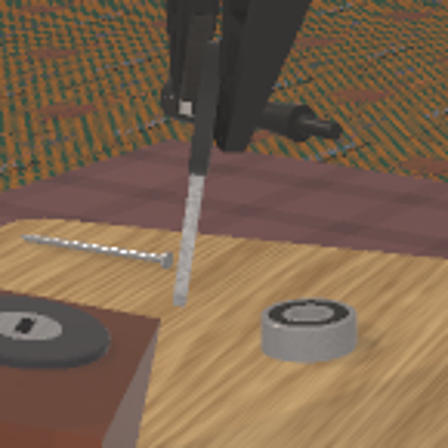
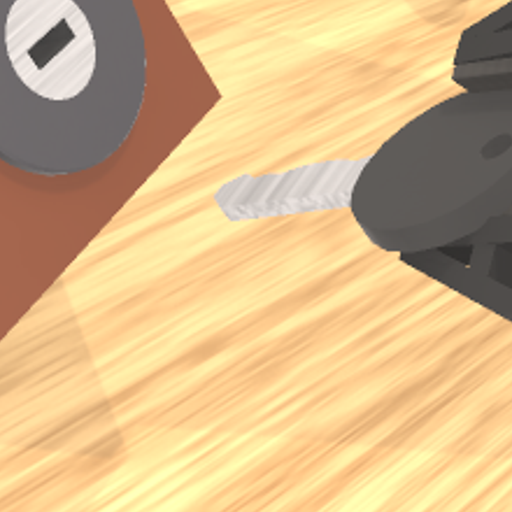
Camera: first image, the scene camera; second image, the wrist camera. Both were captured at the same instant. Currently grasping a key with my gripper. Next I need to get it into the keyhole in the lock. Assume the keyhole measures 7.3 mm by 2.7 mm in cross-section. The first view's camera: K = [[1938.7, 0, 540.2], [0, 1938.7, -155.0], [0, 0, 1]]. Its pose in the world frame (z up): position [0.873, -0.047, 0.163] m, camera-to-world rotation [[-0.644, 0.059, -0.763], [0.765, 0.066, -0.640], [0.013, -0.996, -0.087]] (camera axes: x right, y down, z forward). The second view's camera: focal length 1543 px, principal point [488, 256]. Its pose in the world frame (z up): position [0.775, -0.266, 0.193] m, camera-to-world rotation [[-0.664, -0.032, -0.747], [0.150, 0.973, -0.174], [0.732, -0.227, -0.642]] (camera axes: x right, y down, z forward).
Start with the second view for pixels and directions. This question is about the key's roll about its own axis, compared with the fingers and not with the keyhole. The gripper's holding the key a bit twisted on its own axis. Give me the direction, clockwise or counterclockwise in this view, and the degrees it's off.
Clockwise, 24°
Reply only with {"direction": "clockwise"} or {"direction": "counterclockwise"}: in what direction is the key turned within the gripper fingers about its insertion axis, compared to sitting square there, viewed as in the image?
{"direction": "clockwise"}
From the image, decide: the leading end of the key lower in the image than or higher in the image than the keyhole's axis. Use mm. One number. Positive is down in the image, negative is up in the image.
+21
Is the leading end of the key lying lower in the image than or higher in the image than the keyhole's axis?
Lower
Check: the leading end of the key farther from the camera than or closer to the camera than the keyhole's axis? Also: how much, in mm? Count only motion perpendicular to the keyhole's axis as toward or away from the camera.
14 mm farther
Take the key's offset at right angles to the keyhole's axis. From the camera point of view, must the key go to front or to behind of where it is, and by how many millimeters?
To front, 14 mm
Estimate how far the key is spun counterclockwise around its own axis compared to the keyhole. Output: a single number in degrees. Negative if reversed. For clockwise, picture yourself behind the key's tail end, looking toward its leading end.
+5
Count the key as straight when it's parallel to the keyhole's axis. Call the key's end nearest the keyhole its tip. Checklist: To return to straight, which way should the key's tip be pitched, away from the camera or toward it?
The tip should be pitched 4° toward the camera.
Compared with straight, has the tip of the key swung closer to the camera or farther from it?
farther
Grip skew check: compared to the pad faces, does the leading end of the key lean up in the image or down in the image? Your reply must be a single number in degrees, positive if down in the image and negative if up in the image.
+5
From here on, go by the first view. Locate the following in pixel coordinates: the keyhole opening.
[25, 325]
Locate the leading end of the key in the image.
[179, 304]
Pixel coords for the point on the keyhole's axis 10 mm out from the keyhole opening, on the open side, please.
[35, 271]
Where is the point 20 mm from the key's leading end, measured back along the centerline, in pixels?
[194, 196]
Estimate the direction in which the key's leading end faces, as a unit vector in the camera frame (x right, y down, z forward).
[-0.16, 0.98, 0.15]
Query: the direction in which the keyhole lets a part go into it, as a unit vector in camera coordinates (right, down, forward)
[-0.20, 0.98, 0.08]
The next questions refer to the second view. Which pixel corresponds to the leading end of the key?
[223, 197]
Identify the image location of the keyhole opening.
[51, 44]
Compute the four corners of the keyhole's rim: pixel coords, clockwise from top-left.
[26, 51], [63, 17], [75, 36], [39, 71]
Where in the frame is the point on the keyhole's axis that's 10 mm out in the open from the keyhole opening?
[111, 29]
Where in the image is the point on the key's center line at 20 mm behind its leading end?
[341, 180]
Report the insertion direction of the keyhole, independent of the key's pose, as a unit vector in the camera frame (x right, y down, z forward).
[-0.82, 0.08, 0.56]
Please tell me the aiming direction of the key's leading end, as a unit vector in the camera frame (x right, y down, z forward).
[-0.78, 0.07, 0.62]
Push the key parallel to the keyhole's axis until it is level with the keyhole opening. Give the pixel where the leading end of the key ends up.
[176, 204]
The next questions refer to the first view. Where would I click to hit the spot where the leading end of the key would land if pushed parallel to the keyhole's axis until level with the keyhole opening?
[170, 347]
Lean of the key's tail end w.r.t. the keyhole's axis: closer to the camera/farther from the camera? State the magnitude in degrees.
4 degrees closer
